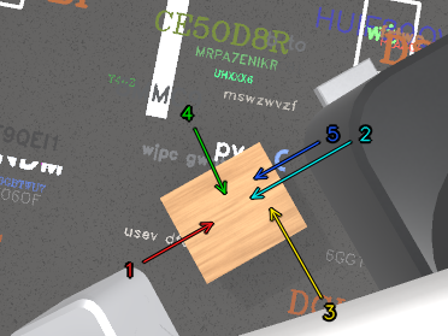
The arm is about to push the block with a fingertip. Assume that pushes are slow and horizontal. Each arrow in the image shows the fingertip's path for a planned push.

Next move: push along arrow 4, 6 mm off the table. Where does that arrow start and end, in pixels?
From (194, 128) to (224, 192)

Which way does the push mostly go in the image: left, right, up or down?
down

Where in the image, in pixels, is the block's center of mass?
(232, 210)

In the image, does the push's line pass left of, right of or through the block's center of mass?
Through it

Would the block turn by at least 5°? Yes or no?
No
